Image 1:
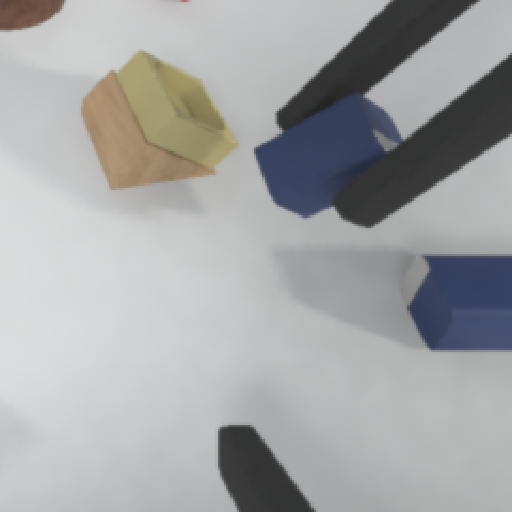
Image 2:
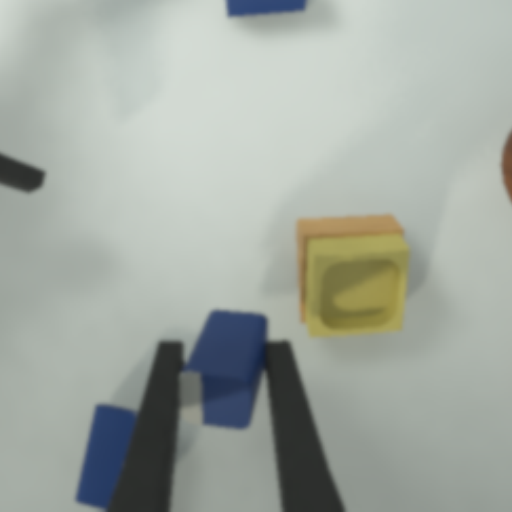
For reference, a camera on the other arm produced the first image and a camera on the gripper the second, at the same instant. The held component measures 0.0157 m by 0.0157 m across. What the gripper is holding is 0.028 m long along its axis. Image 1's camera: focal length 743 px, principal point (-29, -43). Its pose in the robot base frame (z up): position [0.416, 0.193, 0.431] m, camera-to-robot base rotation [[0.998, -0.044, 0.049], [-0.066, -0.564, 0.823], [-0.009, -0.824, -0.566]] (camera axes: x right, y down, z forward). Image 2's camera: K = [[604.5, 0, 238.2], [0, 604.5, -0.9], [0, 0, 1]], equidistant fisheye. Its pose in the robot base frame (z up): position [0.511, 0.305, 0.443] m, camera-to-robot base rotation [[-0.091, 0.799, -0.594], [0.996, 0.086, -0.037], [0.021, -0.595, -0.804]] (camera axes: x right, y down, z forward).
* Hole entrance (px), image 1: (189, 95)
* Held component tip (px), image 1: (280, 182)
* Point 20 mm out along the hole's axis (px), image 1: (240, 46)
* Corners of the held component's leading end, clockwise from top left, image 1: (250, 144), (287, 164), (310, 221), (272, 203)
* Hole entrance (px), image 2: (360, 295)
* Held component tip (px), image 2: (238, 335)
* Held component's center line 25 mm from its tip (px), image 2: (218, 393)
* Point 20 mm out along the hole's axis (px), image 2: (377, 332)
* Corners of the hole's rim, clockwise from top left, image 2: (322, 262), (401, 257), (395, 325), (318, 331)
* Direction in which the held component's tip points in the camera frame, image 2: [0.18, -0.03, 0.98]
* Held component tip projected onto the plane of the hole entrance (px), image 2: (237, 324)
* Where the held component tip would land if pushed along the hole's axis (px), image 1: (262, 197)
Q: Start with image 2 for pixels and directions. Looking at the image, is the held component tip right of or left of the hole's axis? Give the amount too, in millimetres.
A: Left, 33.2 mm
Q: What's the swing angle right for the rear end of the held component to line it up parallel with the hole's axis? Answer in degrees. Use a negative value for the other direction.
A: 12
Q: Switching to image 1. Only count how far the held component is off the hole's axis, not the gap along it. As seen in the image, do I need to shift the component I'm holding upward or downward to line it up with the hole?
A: upward
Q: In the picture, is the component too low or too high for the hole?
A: It's too low in the picture.
